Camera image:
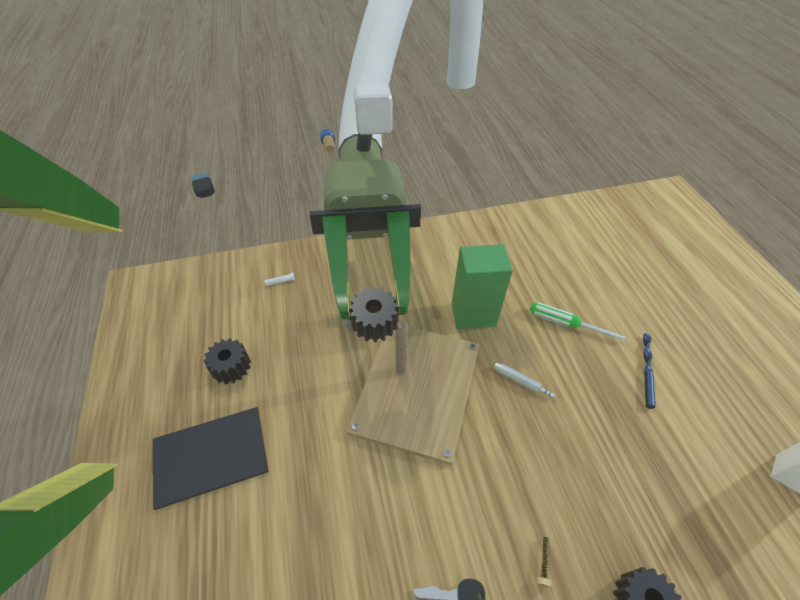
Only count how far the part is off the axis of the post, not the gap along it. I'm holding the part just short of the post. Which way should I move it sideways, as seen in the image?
Right.
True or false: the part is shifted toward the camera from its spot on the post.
True
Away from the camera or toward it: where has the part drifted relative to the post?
Toward it
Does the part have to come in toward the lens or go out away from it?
out
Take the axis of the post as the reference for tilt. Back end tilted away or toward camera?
toward
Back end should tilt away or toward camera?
away
